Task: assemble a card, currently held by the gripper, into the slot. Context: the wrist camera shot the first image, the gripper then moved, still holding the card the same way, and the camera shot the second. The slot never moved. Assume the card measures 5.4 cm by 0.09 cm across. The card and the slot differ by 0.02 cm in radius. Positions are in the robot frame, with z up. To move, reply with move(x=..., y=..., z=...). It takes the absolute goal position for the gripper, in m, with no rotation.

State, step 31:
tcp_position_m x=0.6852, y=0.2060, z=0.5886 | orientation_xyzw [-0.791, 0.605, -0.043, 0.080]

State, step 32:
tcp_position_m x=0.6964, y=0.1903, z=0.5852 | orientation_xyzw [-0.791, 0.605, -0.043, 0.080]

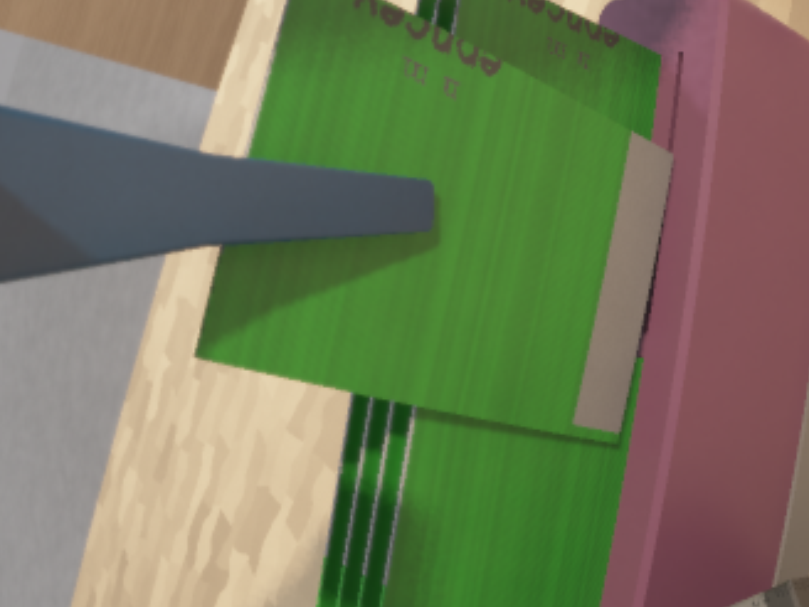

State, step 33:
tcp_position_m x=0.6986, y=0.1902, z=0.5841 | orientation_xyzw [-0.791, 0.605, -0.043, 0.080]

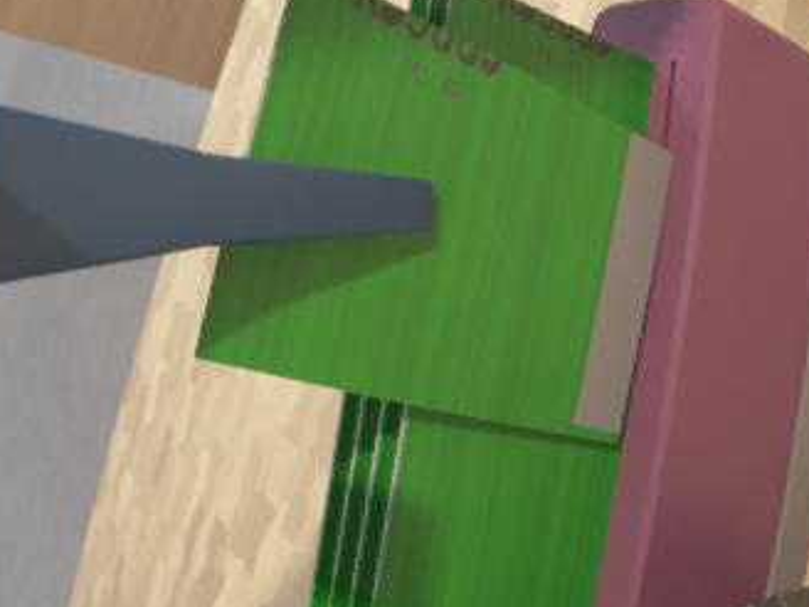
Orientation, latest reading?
[-0.791, 0.605, -0.043, 0.080]

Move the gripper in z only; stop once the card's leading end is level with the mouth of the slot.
move(x=0.6986, y=0.1902, z=0.5818)

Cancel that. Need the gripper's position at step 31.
x=0.6852, y=0.2060, z=0.5886

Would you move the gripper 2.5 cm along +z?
move(x=0.6986, y=0.1902, z=0.6091)
